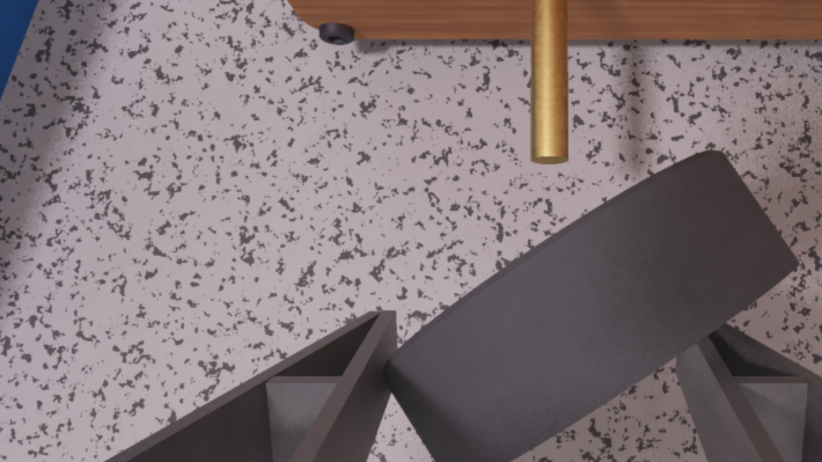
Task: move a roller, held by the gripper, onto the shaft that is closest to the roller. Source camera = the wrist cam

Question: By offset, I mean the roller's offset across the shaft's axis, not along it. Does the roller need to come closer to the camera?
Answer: No.
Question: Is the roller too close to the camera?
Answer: Yes.
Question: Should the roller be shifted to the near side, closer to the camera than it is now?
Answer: No
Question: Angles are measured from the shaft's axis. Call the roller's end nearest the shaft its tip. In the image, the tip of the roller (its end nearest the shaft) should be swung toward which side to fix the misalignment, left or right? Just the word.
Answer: right
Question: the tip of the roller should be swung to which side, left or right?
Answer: right
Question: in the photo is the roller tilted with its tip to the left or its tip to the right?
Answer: left
